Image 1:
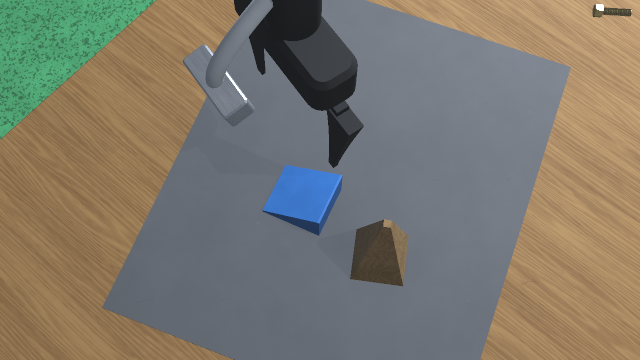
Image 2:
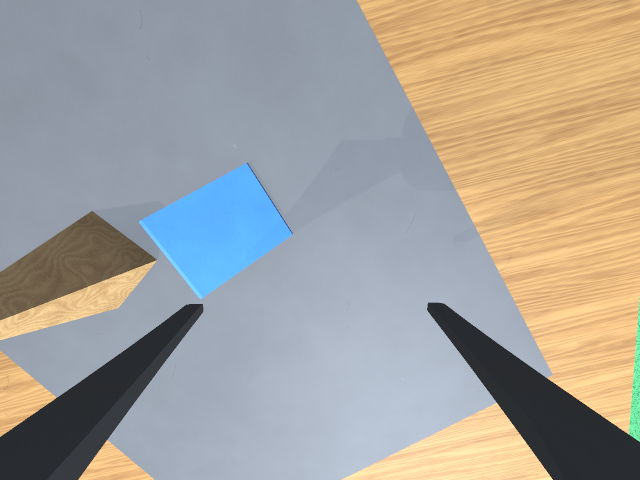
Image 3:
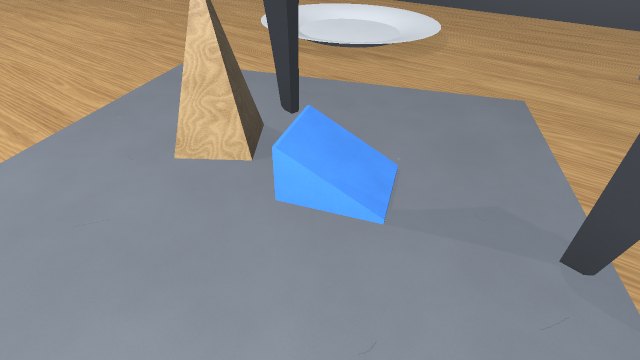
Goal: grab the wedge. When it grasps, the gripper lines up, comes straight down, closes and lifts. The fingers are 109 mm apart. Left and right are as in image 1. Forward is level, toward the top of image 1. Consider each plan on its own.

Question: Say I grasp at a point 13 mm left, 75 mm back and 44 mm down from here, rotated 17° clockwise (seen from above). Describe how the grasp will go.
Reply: It slips out of the fingers as they lift.

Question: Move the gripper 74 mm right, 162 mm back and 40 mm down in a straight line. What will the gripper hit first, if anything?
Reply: The pyramid

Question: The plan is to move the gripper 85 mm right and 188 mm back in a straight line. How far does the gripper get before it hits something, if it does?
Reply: About 70 mm

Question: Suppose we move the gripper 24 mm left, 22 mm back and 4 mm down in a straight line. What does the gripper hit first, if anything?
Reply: Nothing

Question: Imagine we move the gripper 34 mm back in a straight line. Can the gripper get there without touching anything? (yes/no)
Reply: yes
